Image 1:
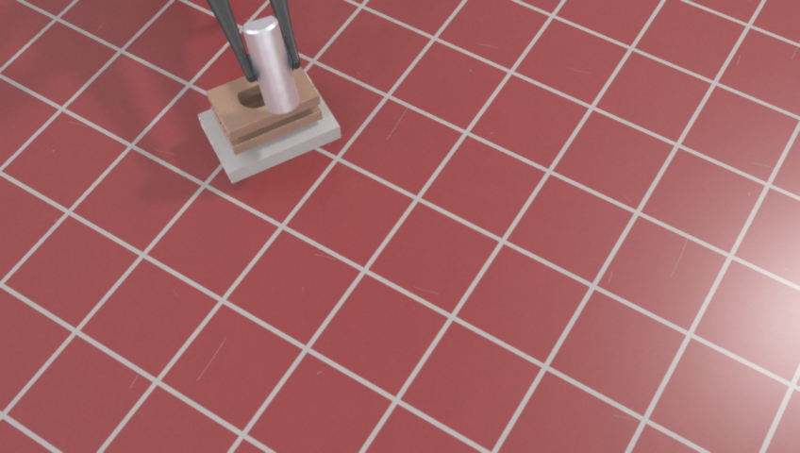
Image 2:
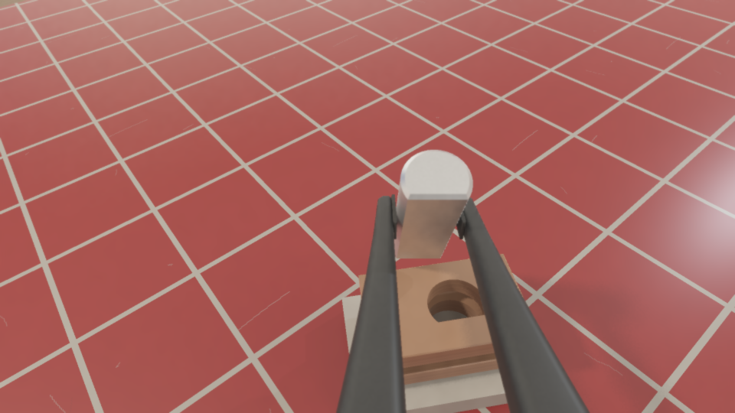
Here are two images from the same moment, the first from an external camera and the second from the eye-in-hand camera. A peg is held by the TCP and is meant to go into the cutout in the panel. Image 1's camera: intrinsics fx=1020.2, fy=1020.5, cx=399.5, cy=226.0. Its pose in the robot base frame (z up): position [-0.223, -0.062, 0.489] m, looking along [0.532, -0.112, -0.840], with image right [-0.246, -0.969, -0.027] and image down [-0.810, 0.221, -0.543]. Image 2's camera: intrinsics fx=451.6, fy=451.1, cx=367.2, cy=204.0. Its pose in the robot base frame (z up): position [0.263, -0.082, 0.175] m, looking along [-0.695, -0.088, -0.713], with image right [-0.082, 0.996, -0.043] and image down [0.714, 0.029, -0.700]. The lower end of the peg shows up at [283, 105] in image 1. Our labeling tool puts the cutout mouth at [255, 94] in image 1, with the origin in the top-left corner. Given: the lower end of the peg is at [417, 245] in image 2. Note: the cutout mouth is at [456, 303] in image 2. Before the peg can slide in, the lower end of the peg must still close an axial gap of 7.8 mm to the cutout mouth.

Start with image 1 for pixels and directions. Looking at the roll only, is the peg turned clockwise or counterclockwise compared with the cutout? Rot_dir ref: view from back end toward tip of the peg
Clockwise
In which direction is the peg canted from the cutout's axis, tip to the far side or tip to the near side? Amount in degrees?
Near side, 19 degrees
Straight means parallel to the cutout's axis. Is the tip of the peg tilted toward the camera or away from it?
toward
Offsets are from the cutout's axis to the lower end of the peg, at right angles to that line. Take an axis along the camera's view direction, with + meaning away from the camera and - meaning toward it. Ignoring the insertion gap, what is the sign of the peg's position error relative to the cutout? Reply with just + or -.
-
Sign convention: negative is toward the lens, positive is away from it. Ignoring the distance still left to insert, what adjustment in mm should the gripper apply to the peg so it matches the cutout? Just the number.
19
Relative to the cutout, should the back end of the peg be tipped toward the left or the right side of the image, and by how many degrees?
Toward the right side, 4 degrees
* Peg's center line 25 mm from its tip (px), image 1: [272, 67]
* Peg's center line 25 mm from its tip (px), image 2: [425, 219]
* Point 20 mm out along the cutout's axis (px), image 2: [462, 269]
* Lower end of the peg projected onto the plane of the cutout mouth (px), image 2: [416, 258]
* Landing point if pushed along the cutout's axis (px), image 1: [285, 114]
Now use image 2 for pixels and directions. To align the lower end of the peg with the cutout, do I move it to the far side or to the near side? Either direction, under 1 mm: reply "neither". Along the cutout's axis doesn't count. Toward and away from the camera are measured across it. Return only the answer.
Near side
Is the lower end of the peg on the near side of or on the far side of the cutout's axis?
Far side
